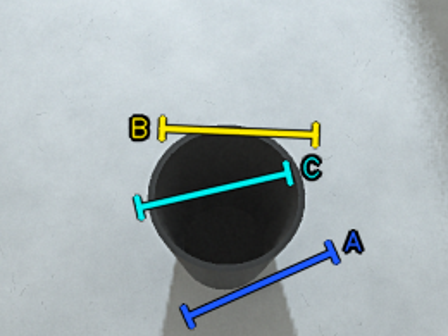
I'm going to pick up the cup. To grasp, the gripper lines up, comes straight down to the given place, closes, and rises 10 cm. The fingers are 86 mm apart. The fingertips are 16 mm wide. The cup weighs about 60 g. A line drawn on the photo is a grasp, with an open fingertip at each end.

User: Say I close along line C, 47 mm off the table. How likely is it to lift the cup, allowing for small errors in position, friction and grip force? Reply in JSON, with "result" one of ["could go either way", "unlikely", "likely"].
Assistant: {"result": "likely"}
